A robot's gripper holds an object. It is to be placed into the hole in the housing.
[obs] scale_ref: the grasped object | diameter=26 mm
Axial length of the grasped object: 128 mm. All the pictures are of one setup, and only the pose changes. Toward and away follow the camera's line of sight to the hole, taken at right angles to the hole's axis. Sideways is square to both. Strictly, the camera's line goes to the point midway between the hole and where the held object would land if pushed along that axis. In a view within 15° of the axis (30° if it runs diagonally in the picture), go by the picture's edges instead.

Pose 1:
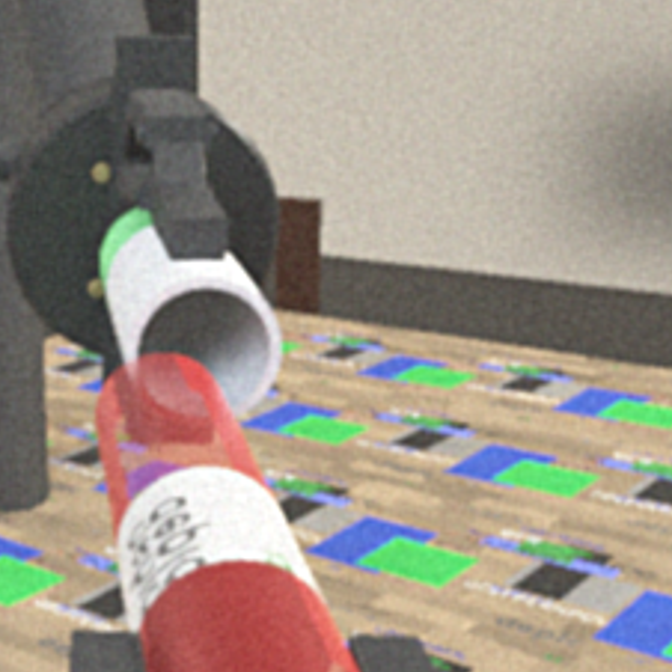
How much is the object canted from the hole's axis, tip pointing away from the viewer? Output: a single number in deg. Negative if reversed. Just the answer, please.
0
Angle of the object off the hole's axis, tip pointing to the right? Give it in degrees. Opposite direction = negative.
0
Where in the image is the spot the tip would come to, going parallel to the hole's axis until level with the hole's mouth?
(158, 412)

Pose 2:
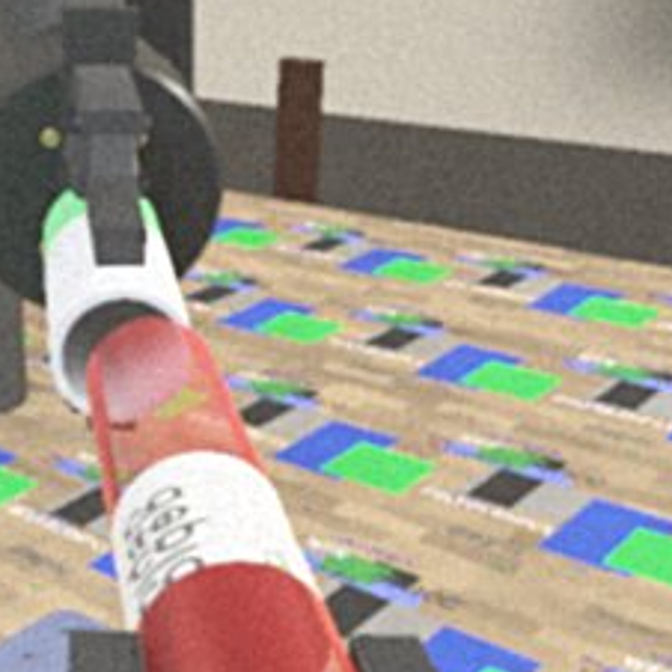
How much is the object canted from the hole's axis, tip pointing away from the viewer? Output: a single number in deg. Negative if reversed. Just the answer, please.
2
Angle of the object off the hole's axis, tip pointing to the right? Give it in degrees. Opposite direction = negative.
-2
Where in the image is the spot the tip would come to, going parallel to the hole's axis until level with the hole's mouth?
(142, 341)

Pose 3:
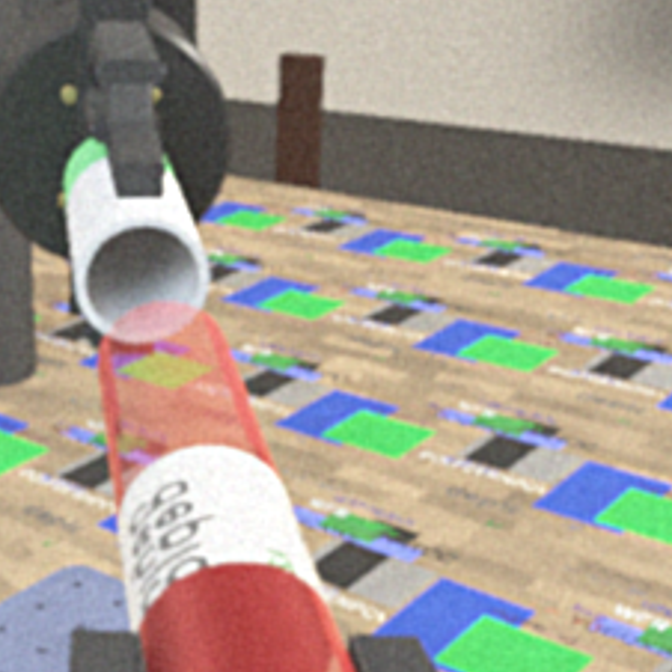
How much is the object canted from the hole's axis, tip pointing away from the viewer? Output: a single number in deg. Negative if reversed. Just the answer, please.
0
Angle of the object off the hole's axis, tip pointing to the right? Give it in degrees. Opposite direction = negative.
0
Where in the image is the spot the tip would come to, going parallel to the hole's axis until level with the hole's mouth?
(142, 280)

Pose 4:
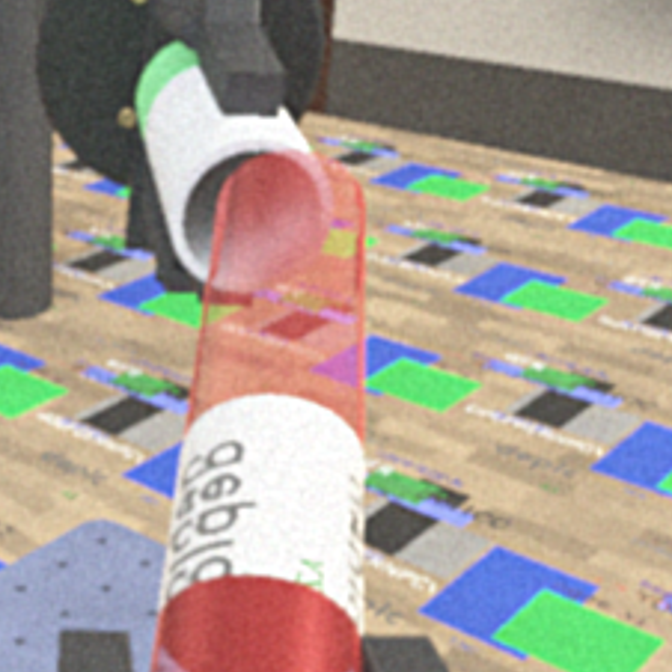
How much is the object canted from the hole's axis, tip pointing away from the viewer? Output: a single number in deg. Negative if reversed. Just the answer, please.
-9
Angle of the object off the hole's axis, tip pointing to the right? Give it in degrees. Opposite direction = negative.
17
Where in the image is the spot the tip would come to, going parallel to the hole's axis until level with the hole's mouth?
(279, 188)
